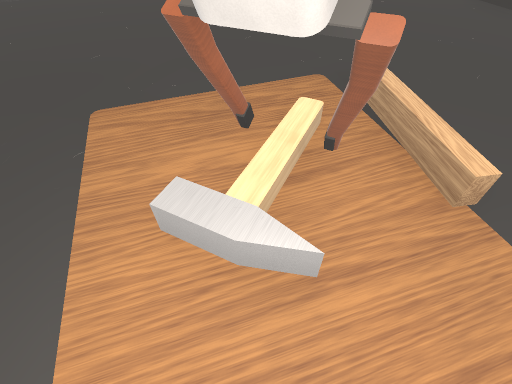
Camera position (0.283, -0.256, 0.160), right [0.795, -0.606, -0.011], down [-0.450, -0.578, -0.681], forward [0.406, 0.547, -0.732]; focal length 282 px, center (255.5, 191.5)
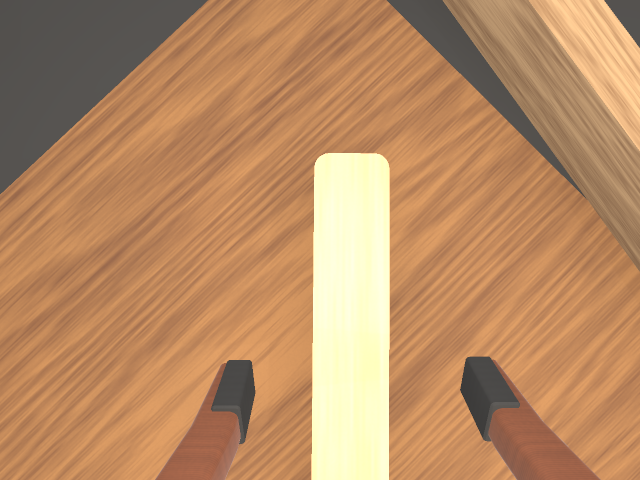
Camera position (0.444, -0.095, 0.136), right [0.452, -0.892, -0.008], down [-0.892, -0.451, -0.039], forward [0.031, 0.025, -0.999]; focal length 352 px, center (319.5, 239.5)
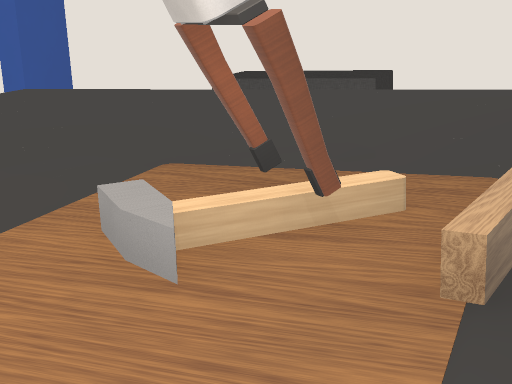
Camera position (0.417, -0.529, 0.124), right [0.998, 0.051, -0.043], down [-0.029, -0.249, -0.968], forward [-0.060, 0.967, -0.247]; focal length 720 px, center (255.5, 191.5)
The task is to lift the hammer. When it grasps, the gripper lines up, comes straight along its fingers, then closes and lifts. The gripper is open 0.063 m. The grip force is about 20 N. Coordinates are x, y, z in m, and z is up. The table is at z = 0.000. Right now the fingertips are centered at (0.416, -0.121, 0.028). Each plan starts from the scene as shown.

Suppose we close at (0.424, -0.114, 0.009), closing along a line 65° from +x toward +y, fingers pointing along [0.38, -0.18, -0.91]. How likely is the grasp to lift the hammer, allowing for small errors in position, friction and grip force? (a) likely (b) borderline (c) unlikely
c

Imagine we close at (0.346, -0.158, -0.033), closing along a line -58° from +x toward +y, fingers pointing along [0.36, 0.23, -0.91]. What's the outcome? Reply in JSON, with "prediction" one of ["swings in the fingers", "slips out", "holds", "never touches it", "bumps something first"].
{"prediction": "bumps something first"}
